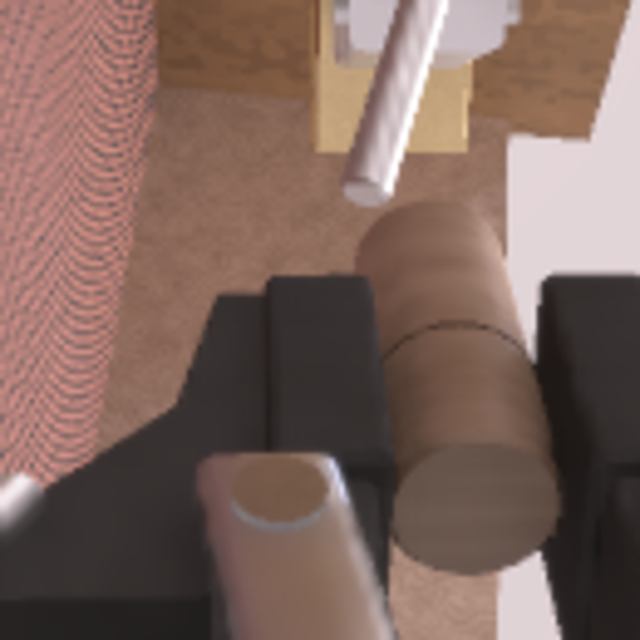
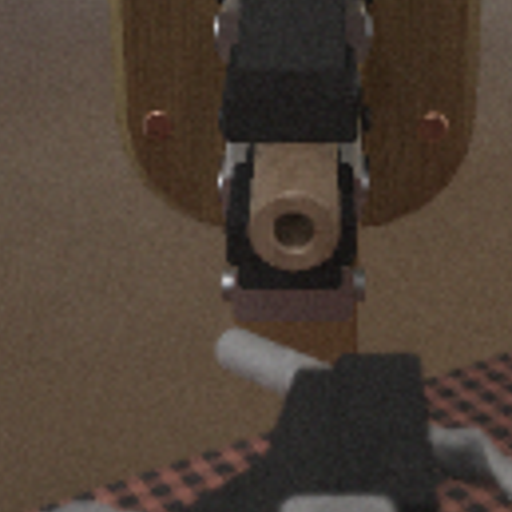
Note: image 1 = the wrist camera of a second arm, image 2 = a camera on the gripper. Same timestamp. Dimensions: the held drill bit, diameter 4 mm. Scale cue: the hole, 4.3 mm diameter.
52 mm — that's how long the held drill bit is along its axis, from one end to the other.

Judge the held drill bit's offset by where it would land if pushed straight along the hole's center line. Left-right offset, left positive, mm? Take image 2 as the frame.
5.3 mm
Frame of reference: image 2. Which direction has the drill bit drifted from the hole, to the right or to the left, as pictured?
It has drifted to the left.
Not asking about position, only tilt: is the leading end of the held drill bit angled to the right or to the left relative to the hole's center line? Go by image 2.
left
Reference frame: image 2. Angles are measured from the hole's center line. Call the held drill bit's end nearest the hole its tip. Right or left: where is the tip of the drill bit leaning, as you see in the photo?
left
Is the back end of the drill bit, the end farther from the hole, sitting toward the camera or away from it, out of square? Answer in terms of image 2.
Toward the camera
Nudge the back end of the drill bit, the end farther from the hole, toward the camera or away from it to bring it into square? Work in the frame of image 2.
Away from it
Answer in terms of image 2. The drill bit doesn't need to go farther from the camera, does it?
No, it doesn't.
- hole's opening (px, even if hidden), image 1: (427, 260)
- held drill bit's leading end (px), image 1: (363, 195)
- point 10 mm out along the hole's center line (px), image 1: (412, 184)
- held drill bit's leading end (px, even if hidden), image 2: (233, 348)
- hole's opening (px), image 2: (294, 233)
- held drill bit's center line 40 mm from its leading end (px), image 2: (479, 459)
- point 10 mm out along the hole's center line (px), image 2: (292, 280)
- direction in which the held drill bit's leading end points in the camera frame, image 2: [-0.54, -0.06, 0.84]
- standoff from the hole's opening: 17.8 mm
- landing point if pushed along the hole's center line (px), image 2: (242, 256)
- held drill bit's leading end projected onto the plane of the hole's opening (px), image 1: (382, 331)
